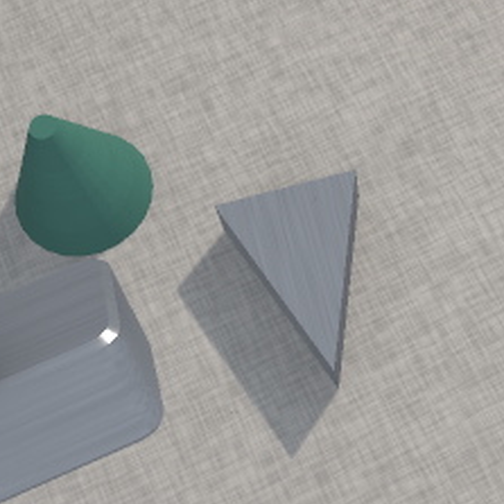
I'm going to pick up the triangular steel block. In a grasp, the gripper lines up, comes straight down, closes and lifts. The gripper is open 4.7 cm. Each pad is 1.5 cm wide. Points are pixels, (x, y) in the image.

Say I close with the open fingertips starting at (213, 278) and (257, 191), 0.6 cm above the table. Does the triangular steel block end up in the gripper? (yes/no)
no
